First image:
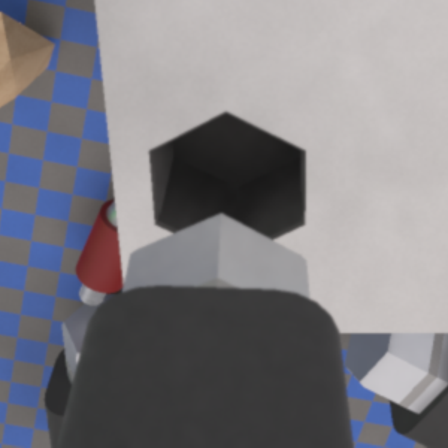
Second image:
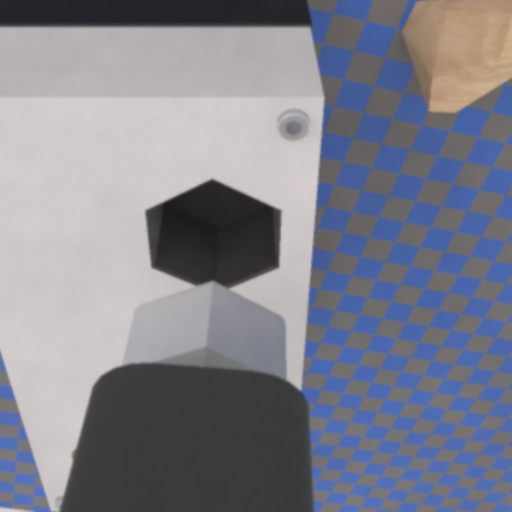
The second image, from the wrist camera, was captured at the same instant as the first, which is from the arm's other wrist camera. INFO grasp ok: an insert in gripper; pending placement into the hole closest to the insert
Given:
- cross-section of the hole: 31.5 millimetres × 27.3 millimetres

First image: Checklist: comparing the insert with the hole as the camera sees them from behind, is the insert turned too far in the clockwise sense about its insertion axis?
Yes
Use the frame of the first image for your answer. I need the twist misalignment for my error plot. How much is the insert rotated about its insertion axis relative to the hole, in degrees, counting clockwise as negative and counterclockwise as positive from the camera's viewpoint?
-4°
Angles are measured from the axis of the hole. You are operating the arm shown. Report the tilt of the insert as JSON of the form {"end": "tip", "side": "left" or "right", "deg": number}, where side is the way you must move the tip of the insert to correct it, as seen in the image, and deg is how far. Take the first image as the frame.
{"end": "tip", "side": "right", "deg": 2}
